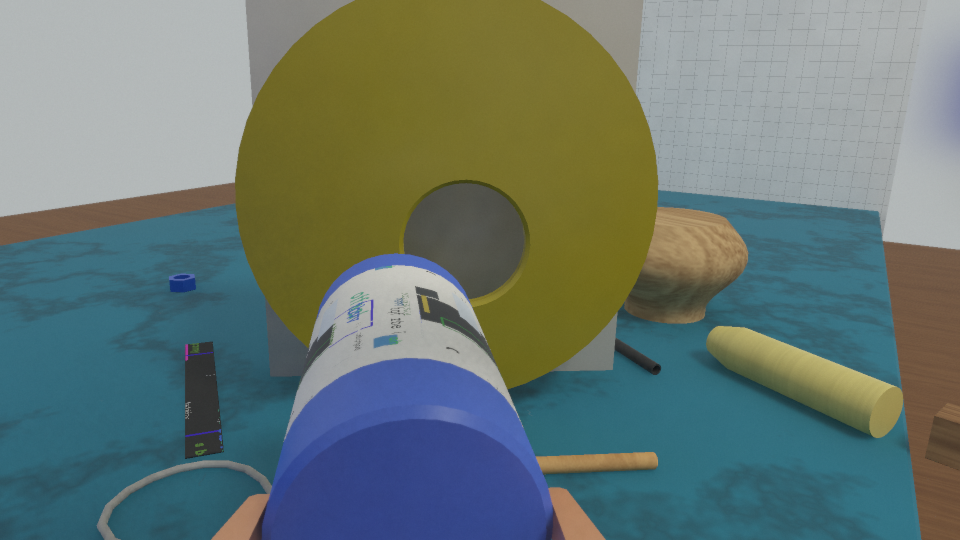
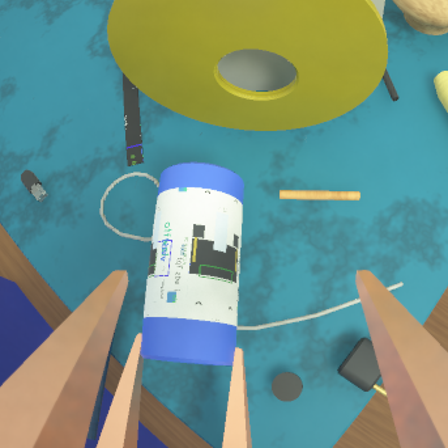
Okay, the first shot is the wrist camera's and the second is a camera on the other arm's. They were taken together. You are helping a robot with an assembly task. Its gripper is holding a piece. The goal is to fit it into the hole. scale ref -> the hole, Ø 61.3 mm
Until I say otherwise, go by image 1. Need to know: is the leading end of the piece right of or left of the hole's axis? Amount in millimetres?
Left, 32.6 mm
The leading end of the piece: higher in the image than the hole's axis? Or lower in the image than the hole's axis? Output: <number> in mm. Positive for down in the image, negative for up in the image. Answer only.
12.1
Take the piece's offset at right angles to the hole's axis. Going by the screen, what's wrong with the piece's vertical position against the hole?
It's low
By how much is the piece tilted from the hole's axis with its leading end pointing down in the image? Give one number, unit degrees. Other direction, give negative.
1
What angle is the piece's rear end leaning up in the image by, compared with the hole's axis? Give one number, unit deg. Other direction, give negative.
1
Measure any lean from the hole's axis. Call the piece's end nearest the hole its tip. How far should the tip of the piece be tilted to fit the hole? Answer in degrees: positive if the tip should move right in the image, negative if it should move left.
+3°
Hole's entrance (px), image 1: (465, 245)
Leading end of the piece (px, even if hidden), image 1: (396, 328)
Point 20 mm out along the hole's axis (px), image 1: (468, 255)
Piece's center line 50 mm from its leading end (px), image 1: (400, 383)
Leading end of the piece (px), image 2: (202, 179)
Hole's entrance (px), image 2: (256, 76)
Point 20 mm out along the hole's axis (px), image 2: (253, 98)
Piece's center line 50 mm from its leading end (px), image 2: (195, 247)
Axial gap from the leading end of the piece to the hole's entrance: 80.5 mm
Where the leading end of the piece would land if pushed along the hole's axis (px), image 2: (217, 85)
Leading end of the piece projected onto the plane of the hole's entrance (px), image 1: (399, 270)
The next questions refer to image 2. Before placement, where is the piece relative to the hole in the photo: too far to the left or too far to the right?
It's too far to the left.
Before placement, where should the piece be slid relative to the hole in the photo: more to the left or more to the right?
It should be slid more to the right.
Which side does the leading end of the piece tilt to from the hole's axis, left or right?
Left
